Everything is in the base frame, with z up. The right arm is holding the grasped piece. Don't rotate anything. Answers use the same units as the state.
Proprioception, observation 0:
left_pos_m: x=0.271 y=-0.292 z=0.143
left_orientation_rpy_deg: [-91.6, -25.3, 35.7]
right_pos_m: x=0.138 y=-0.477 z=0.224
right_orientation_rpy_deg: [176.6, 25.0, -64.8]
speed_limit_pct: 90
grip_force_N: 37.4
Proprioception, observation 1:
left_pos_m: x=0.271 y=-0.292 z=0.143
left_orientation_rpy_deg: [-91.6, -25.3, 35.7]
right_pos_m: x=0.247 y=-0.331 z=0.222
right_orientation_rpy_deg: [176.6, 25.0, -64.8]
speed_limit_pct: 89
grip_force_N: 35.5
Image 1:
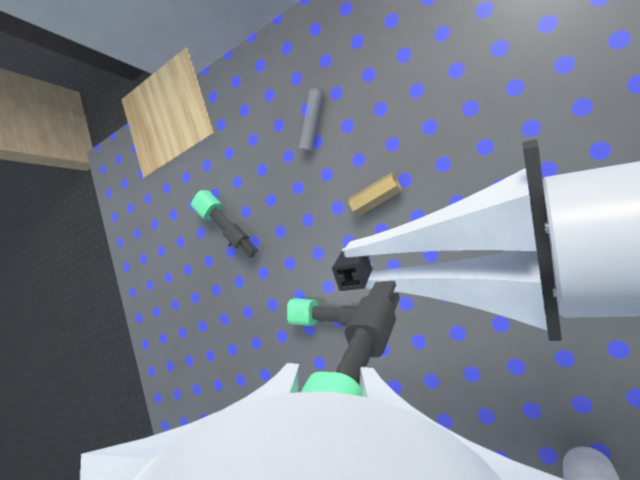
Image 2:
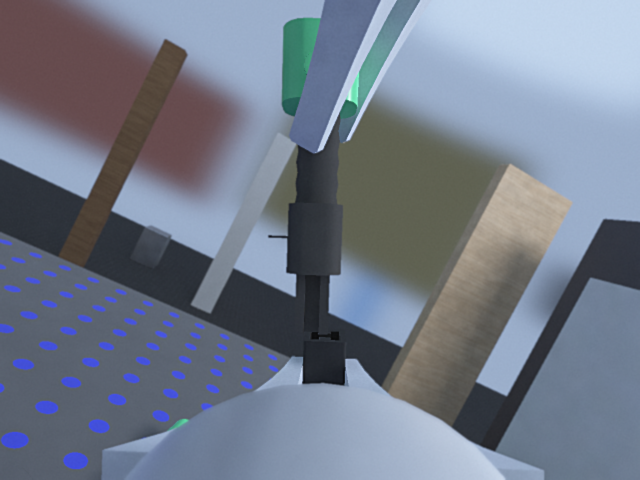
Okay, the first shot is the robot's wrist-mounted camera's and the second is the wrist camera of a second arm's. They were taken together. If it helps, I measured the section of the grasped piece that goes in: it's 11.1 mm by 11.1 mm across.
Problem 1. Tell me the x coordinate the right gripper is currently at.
0.247 m
